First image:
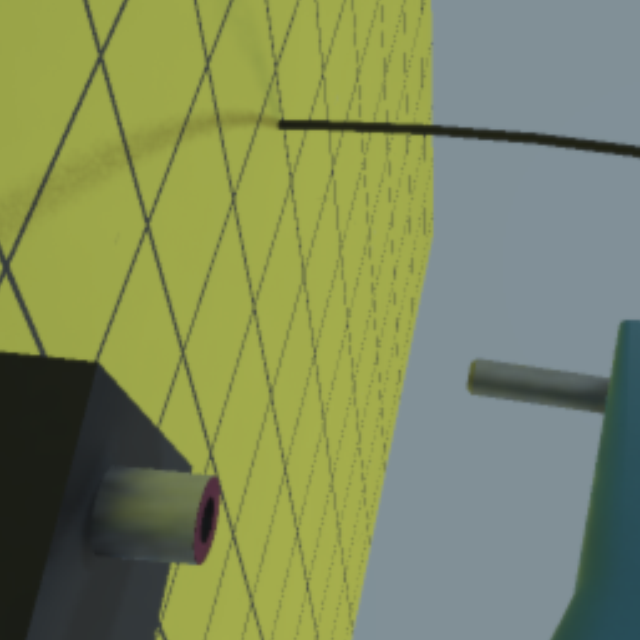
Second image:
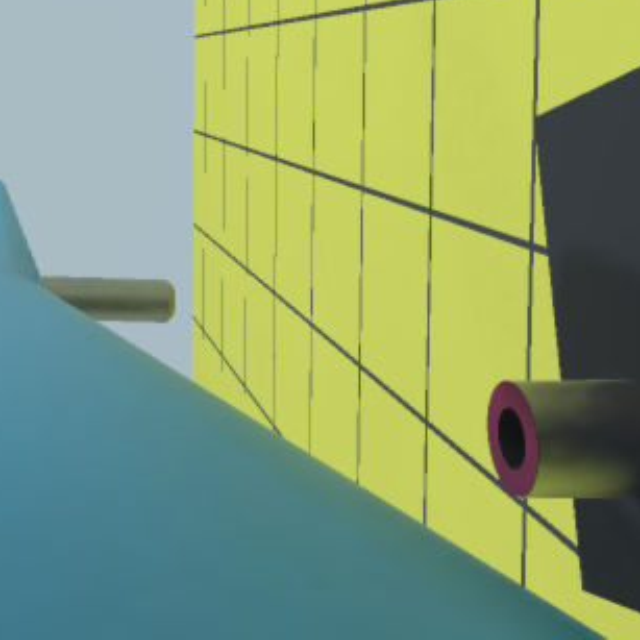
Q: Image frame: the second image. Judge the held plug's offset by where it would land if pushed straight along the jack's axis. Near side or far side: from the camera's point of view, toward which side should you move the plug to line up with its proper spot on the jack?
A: Near side

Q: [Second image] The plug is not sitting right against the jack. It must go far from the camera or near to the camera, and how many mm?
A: Near to the camera, by 20 mm.

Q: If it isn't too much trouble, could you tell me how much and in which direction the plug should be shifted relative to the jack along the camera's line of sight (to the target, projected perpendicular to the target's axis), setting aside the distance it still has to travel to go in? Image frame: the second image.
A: 20 mm toward the camera

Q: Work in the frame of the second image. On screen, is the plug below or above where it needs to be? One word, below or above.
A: above

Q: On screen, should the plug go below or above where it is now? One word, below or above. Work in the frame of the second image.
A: below

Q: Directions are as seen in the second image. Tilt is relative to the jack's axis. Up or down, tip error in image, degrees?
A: Down 2°

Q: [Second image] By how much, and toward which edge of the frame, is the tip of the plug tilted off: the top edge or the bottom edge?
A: 2° toward the bottom edge
